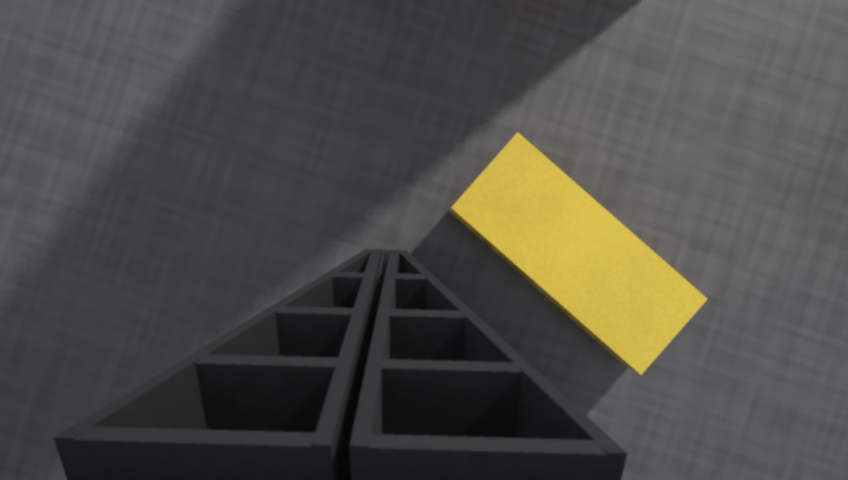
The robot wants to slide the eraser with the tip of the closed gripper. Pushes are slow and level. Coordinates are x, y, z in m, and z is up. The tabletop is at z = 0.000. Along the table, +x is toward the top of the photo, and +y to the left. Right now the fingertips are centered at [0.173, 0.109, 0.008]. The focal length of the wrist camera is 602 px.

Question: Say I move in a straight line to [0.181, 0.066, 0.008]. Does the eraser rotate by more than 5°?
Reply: Yes

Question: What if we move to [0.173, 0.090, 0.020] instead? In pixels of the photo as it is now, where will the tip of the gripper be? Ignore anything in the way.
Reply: [478, 289]
